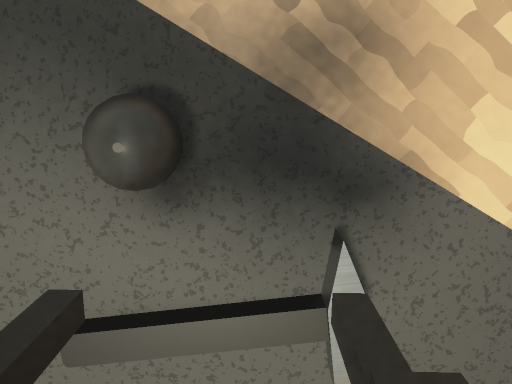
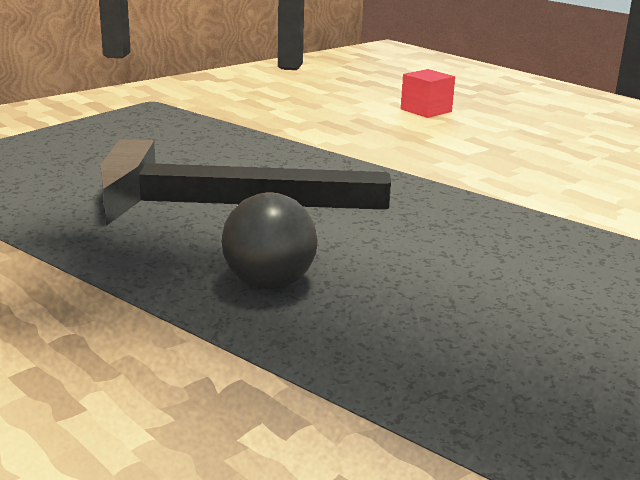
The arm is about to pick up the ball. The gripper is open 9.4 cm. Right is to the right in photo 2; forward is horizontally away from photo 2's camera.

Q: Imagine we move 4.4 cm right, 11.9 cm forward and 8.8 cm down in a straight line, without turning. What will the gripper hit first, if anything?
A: Nothing
